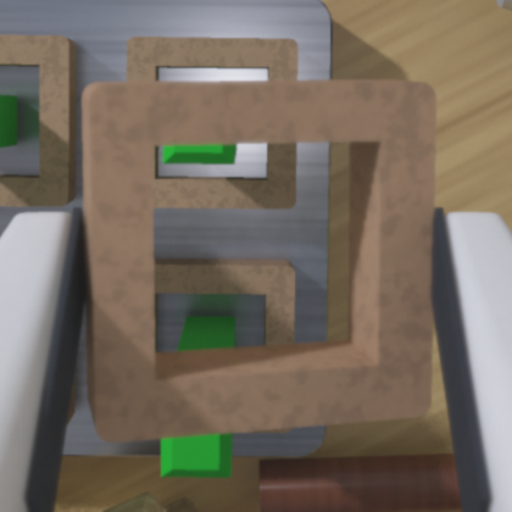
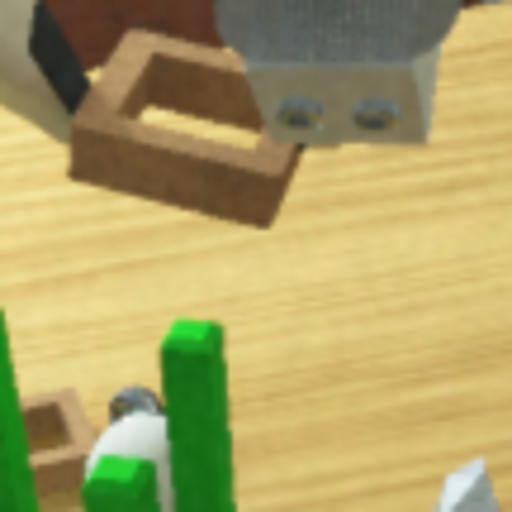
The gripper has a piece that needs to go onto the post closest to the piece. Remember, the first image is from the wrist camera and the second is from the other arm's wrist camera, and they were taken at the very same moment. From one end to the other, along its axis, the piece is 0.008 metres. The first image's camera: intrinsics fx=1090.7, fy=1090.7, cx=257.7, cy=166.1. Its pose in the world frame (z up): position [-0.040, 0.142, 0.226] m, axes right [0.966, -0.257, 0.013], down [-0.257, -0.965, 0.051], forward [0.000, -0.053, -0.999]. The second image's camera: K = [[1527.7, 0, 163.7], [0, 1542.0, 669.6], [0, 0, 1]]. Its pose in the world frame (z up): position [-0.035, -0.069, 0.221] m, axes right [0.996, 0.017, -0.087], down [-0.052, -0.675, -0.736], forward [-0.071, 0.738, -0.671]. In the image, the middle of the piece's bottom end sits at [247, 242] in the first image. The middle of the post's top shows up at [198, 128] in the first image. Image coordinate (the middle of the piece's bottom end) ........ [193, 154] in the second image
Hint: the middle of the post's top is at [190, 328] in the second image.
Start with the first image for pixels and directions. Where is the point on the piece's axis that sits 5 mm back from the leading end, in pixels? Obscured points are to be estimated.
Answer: [260, 252]
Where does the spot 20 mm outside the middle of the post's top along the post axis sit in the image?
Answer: [190, 132]
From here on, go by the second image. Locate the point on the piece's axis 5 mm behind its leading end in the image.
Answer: [198, 120]
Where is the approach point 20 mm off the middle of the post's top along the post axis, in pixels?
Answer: [180, 206]
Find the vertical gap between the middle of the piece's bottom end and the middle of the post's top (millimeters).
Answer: 32.2
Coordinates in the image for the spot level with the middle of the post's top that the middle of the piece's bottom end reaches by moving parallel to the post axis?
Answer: [209, 362]
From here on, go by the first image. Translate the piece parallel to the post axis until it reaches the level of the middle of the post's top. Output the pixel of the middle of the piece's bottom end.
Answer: [246, 208]
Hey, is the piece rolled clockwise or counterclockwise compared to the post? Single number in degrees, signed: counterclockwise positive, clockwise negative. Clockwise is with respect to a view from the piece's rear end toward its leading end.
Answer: +1
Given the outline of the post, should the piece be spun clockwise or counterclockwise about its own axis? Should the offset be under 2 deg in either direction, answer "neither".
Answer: neither
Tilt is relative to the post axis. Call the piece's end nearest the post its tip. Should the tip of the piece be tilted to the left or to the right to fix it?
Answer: The tip should be tilted to the right.
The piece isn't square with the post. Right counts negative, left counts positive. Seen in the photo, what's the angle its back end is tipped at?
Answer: -13°
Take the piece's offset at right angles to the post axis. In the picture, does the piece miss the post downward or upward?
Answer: It misses downward in the picture.
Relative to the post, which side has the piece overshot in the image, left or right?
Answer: Right
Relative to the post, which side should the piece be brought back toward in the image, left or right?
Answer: Left
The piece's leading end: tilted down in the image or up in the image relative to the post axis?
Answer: up
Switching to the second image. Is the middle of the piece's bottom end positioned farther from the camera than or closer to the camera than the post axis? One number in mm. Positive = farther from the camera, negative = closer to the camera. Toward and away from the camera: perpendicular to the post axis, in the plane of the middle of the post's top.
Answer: -10.5
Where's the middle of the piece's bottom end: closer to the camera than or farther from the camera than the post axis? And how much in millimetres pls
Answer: 10.5 mm closer
